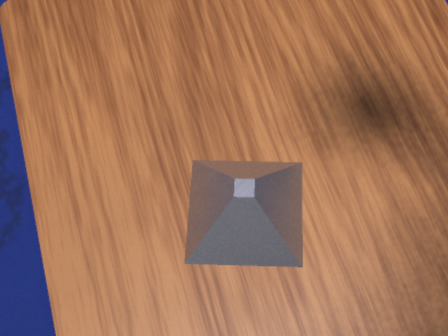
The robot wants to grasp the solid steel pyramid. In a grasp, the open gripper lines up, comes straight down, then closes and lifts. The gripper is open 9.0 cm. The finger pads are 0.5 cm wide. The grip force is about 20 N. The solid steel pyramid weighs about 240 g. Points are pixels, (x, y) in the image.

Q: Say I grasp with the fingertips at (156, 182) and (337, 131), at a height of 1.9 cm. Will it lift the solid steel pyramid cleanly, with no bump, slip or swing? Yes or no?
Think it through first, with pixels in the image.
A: Way in: clear.
Between the pads: nothing. They close 0.3 cm short of it.
Answer: No
